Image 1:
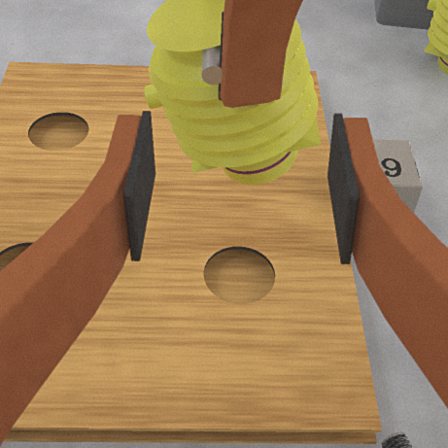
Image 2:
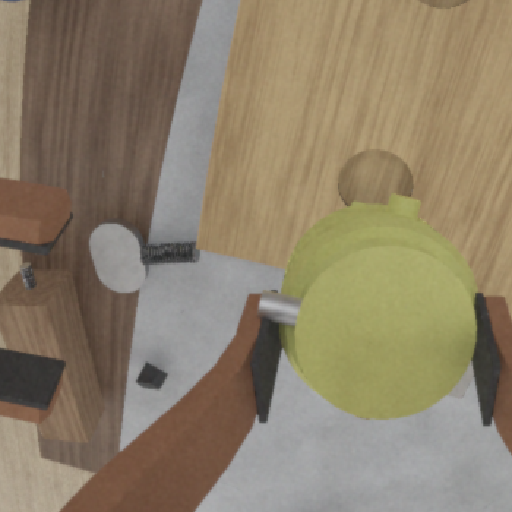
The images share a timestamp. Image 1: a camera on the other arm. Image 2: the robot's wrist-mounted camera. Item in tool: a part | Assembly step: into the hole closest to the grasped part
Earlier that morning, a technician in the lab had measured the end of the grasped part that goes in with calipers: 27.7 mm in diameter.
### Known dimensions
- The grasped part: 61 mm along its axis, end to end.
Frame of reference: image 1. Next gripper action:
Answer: Tilt the part's tail end 19° right, pivoting on its tip. Move the part 3.6 mm left and 1.5 mm to the far side. Then guide it straight in.
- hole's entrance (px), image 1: (239, 273)
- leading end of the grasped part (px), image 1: (260, 158)
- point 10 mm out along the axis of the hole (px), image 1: (240, 259)
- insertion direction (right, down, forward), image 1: [-0.05, 0.72, 0.69]
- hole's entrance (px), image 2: (375, 184)
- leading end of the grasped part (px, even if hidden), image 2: (365, 275)
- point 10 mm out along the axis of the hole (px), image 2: (375, 194)
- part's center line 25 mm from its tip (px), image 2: (372, 295)
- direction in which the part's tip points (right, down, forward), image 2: [-0.08, -0.32, 0.94]
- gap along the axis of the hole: 68.9 mm
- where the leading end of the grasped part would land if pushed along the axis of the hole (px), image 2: (368, 190)
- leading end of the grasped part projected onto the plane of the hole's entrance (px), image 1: (247, 277)
